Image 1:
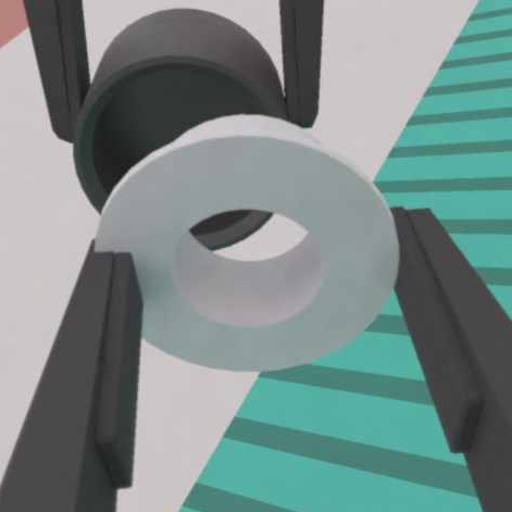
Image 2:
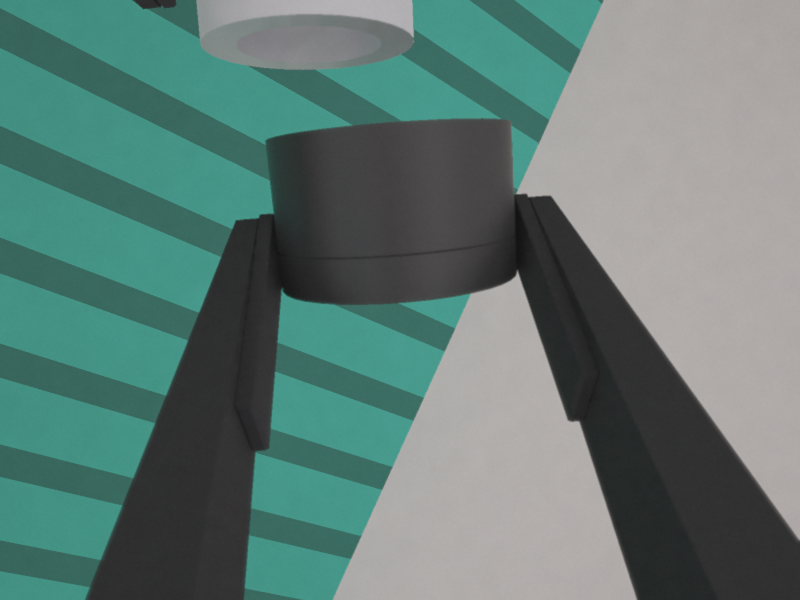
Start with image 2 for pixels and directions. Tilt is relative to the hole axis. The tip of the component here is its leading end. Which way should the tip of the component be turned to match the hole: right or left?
Right
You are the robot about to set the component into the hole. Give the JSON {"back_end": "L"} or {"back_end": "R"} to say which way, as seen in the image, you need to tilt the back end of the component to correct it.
{"back_end": "L"}
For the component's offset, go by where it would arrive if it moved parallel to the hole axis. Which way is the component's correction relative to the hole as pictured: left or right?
Right
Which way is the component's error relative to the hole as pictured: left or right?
Left
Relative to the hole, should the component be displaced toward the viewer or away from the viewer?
Toward the viewer
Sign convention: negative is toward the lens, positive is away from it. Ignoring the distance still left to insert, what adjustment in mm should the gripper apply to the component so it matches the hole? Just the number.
-1.0
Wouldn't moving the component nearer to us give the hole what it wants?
Yes
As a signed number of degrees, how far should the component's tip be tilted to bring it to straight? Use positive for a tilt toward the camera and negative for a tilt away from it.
-2°
